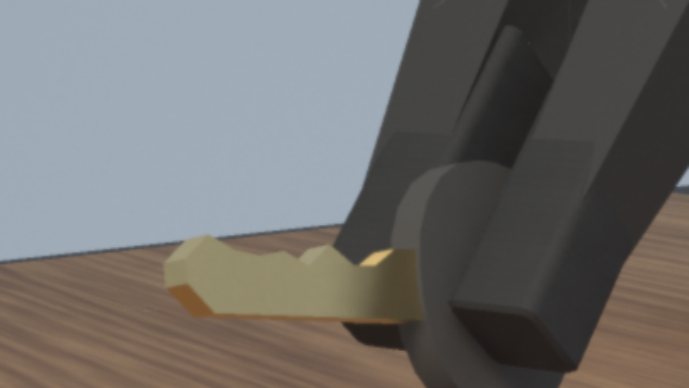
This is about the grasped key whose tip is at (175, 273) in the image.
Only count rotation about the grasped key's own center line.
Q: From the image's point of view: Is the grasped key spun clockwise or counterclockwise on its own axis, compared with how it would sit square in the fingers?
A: counterclockwise

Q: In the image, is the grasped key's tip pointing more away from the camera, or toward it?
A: toward

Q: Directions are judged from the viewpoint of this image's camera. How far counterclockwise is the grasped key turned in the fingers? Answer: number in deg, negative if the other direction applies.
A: 14
